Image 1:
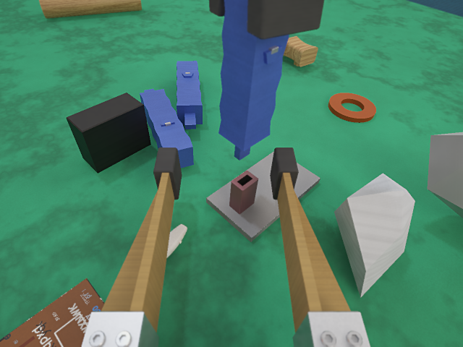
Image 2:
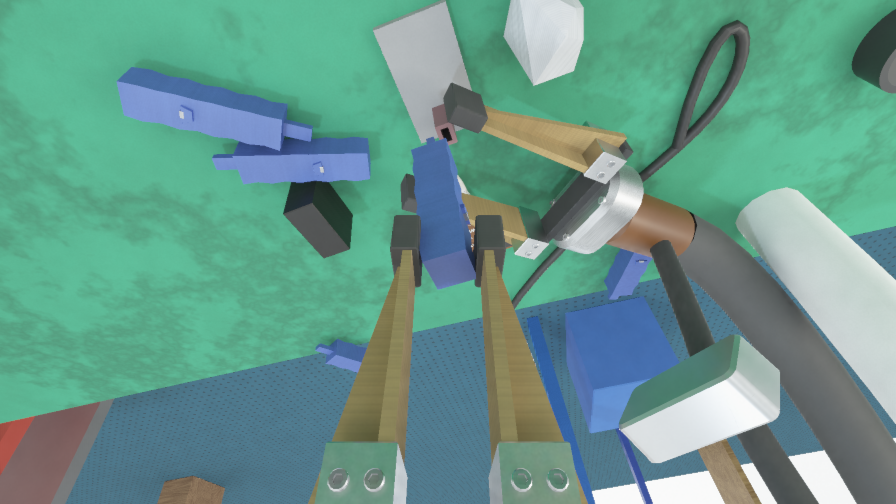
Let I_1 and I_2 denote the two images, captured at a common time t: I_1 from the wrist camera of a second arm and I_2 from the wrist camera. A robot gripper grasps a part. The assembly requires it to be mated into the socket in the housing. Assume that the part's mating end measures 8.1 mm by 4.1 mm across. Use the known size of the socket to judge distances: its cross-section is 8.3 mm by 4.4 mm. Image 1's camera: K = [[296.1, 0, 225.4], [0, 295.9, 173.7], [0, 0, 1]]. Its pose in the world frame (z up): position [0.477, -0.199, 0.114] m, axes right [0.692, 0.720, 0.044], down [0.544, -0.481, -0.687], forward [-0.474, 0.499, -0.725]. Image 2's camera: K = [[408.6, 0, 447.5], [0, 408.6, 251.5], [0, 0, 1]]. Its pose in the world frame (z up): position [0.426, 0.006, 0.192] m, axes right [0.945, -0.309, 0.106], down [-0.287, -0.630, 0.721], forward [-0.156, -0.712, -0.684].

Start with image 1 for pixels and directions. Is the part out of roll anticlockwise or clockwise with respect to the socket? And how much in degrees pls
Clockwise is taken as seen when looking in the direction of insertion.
clockwise, 1°
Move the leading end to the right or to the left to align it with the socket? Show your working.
Leading end at x=241, y=155, socket at x=244, y=180
Gap along the axis ≈ 10.6 mm
Pushed straight in, it lands at x=240, y=169
Its miss has a component of 5.9 px to the left
Scale that way ≈ 1.79 px/mm
Offset = 5.9 / 1.79 = 3.3 mm
So: right
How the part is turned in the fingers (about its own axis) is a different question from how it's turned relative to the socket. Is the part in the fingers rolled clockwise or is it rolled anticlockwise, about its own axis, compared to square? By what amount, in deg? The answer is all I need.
anticlockwise, 17°
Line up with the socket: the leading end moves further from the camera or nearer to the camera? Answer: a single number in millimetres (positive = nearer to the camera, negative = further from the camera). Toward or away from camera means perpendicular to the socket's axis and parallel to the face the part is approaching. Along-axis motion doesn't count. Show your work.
Image 1: leading end at x=241, y=155, socket at x=244, y=180
Image 2: leading end at x=432, y=143, socket at x=446, y=134
Let g be the gap along the axis, d the offset away from image 1's camera, and s the offset to the right in image 1
s ≈ -3.3 mm
In image 1 it looks 13.0 mm out along the axis: 0.68 g + 0.73 d + 0.01 s = 13.0
In image 2 it looks 2.9 mm out along the axis: 0.52 g - 0.58 d - 0.63 s = 2.9
Solving: g = 10.5 mm, d = 8.0 mm
So: 8.0
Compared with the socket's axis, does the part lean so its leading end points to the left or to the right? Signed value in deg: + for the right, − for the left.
0
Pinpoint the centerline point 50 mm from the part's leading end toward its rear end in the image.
x=251, y=68
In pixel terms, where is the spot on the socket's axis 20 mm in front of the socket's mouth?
x=248, y=153
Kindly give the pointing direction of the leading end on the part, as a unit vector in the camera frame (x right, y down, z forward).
[-0.04, 0.69, 0.73]
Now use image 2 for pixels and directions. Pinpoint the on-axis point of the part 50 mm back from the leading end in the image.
x=441, y=205
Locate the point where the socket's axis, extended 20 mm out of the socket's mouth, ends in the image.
x=450, y=155
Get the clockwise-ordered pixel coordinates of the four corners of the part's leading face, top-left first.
x=426, y=138, x=433, y=136, x=438, y=148, x=431, y=150
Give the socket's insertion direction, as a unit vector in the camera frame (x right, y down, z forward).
[-0.11, -0.72, 0.68]
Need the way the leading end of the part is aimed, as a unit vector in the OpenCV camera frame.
[-0.11, -0.72, 0.68]
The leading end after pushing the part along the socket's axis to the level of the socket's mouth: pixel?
x=430, y=133
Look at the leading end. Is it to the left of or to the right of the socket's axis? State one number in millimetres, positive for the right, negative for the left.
-8.2
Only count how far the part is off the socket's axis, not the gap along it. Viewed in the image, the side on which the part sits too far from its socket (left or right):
Left
